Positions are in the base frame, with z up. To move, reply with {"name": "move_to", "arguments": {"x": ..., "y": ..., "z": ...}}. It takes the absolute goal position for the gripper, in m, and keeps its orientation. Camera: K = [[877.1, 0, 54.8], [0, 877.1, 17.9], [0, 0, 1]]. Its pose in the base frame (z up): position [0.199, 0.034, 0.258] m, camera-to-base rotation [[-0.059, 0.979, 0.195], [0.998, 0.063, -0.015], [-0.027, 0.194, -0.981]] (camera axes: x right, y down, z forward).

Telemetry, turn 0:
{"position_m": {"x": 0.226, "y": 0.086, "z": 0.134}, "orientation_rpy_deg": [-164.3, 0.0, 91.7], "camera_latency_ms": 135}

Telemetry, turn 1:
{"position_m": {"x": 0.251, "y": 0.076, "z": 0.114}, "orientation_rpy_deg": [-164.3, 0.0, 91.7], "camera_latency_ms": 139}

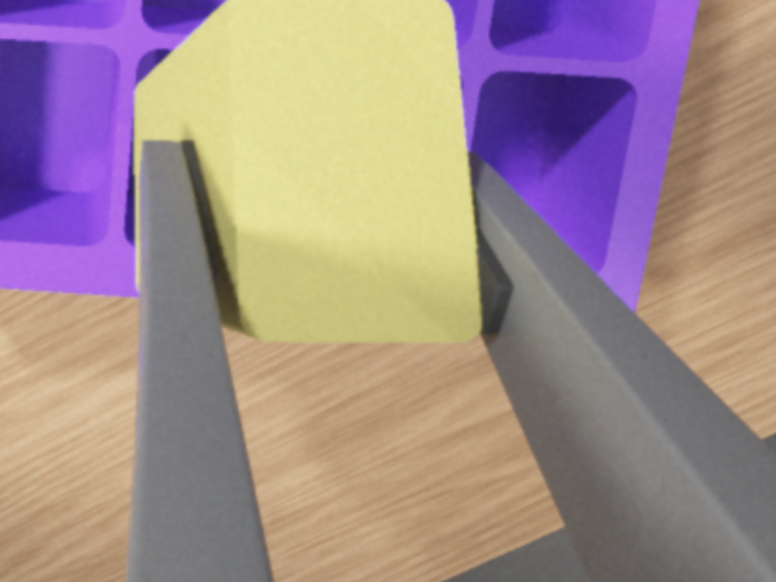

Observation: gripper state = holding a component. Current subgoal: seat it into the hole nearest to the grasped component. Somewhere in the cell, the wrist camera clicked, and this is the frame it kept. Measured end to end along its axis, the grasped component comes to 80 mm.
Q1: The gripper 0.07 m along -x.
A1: {"name": "move_to", "arguments": {"x": 0.181, "y": 0.076, "z": 0.114}}
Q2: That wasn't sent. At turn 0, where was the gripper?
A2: {"x": 0.226, "y": 0.086, "z": 0.134}
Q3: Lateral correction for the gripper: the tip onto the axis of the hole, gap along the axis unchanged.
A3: {"name": "move_to", "arguments": {"x": 0.251, "y": 0.078, "z": 0.114}}
